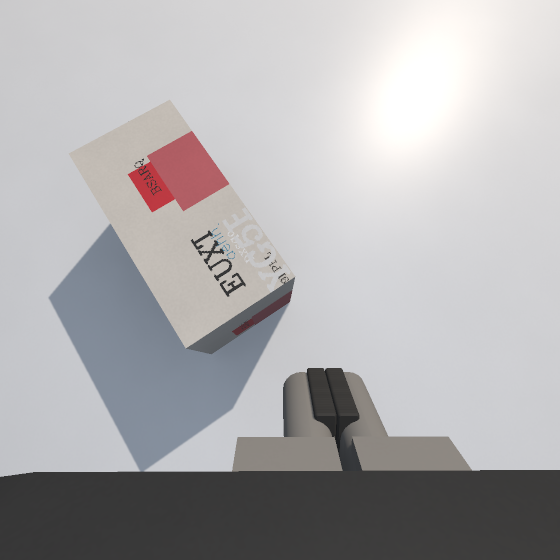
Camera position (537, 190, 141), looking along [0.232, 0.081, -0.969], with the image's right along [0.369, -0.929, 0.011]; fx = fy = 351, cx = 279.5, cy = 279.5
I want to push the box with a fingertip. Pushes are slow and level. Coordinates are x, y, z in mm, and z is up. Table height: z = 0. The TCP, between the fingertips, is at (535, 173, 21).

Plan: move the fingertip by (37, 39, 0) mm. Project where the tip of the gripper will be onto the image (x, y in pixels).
(257, 252)

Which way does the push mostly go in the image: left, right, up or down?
up

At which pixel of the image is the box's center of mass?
(192, 236)

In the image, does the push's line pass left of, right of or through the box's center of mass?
Right of it

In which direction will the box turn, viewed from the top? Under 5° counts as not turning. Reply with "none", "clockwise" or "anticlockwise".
anticlockwise
